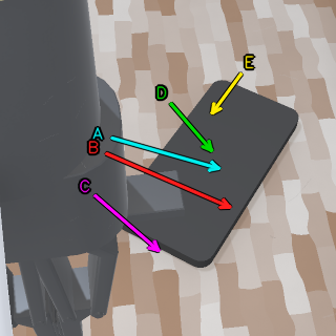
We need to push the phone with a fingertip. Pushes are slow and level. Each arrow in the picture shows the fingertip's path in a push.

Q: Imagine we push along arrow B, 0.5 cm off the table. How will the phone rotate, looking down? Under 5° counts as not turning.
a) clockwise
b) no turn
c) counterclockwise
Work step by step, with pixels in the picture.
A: The push goes from (106, 153) to (229, 206).
In the picture, it goes mostly right.
The center of mass is at (212, 165).
The push's line passes below the center of mass.
Pushing right, below the center of mass, turns it counterclockwise.
Answer: c
